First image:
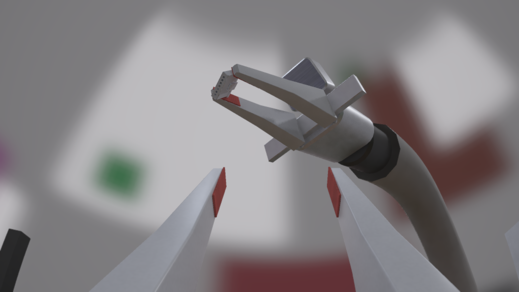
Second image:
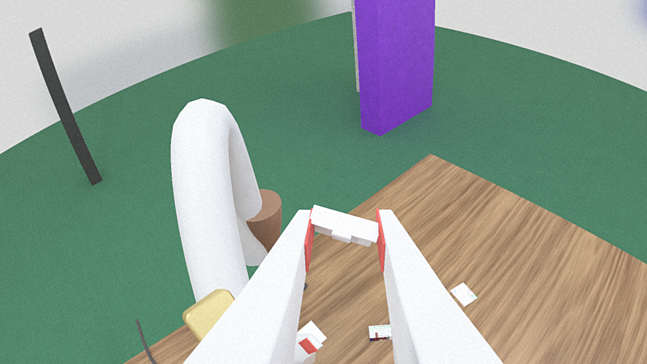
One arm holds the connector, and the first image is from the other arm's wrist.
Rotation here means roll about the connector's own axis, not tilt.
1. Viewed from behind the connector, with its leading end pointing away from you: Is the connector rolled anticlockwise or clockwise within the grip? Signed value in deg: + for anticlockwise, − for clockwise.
-16
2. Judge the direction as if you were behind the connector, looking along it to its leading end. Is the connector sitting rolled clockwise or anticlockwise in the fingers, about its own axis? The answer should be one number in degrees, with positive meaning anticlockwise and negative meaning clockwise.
-16
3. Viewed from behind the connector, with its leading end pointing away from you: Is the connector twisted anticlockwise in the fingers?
no
